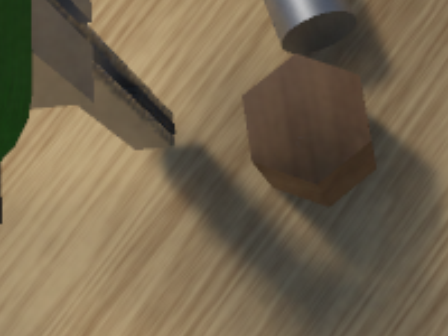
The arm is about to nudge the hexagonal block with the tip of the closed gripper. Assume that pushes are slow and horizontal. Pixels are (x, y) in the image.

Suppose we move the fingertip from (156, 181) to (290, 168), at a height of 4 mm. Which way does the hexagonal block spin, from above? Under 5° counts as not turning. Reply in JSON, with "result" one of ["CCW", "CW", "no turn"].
{"result": "CCW"}
